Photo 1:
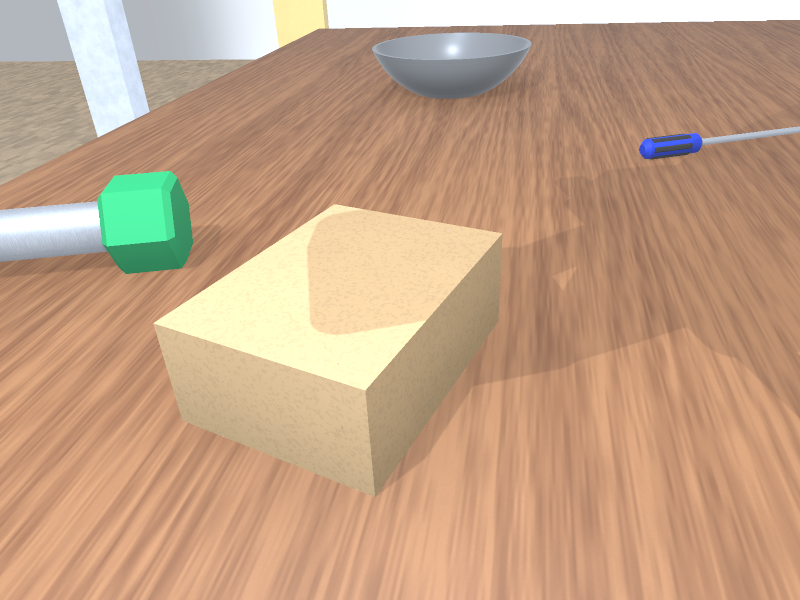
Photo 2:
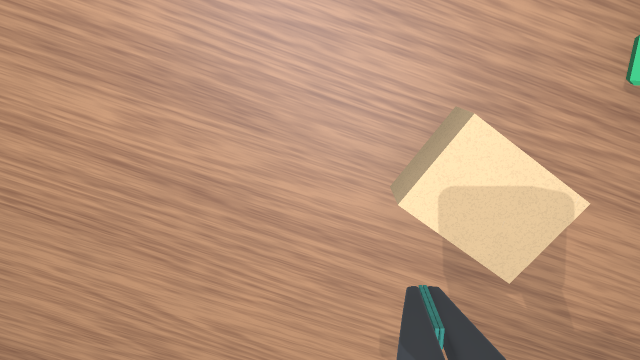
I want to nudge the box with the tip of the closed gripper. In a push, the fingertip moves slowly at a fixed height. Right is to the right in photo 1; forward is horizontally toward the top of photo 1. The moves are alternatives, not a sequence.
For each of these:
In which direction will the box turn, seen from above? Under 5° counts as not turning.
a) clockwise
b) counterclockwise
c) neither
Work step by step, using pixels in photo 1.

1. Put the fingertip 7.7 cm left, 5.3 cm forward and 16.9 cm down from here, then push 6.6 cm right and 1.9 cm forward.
Center of mass: (350, 322)
Path: (62, 399) to (276, 356)
Looking along the push, its line passes 0.1 cm right of the center of mass.
The fingertip meets that side 44° from head-on, so it slides along it, and the force ends up right of the center of mass.
That turns it counterclockwise.
Answer: b

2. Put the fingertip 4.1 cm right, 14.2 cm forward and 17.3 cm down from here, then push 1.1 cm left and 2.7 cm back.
Center of mass: (350, 322)
Path: (421, 267) to (396, 299)
Looking along the push, its line passes 0.1 cm left of the center of mass.
That leaves almost no lever to turn it.
Answer: c

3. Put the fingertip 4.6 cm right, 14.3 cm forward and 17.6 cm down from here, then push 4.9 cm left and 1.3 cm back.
Center of mass: (350, 322)
Path: (432, 271) to (319, 291)
Looking along the push, its line passes 5.2 cm right of the center of mass.
Pushing on the right turns it counterclockwise.
Answer: b

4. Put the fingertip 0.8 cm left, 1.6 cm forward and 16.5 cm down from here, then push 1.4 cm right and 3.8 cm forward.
Center of mass: (350, 322)
Path: (248, 473) to (318, 380)
Looking along the push, its line passes 0.1 cm right of the center of mass.
That leaves almost no lever to turn it.
Answer: c
